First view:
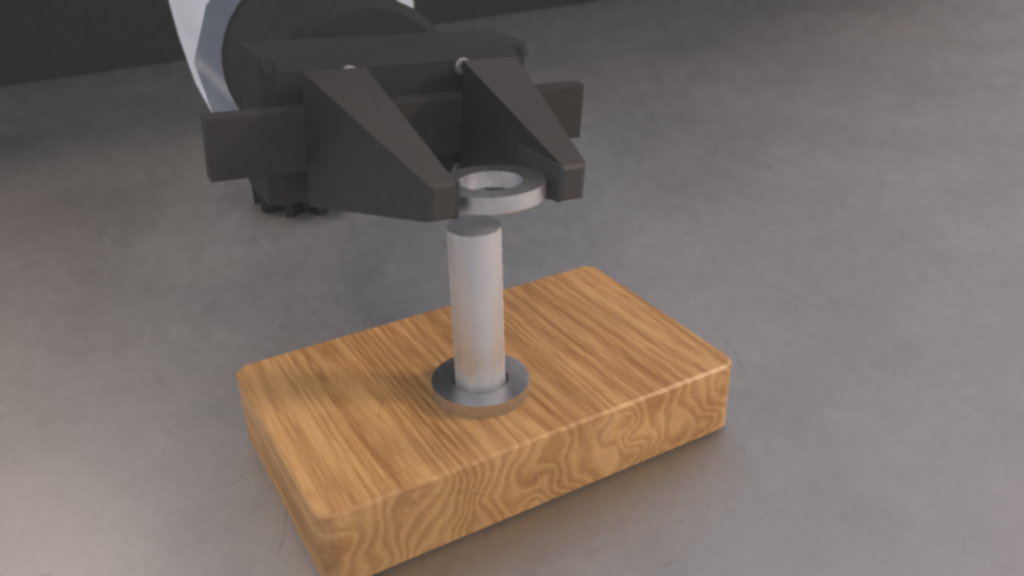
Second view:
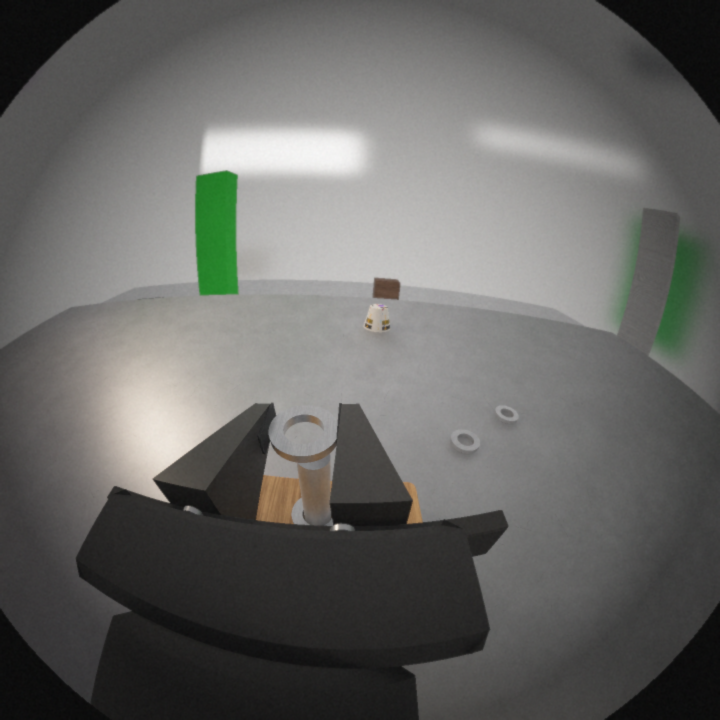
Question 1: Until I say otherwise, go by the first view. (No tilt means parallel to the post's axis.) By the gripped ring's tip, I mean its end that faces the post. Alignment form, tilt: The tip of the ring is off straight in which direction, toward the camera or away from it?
The tip is off straight by 4° toward the camera.
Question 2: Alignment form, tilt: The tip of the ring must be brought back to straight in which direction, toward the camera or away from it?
The tip must be brought back 4° away from the camera.
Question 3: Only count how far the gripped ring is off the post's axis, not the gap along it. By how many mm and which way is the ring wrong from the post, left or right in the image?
5 mm right
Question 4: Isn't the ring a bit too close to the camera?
Yes
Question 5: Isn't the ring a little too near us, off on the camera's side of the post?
Yes
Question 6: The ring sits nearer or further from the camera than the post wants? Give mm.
Nearer, 1 mm.
